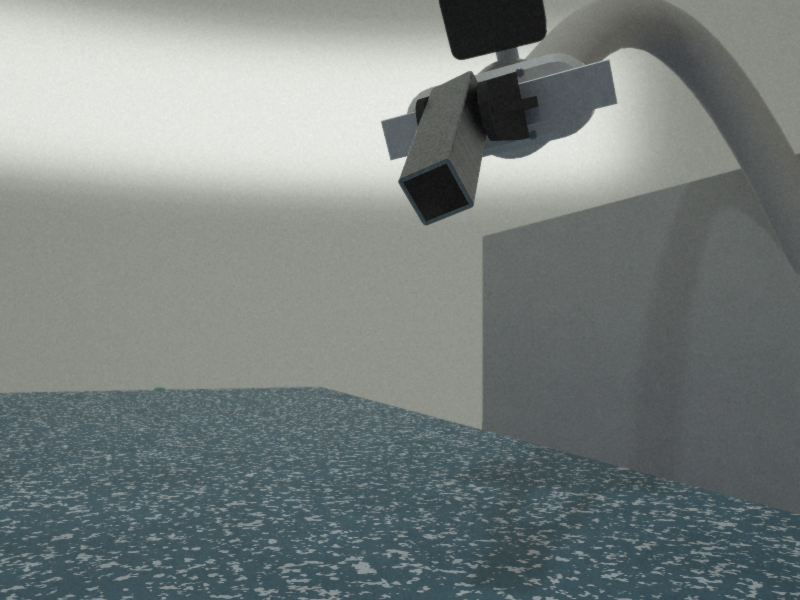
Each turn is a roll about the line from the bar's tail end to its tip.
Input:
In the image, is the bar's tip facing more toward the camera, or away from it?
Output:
toward

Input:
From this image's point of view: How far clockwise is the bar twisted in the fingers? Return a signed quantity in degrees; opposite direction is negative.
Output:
-10
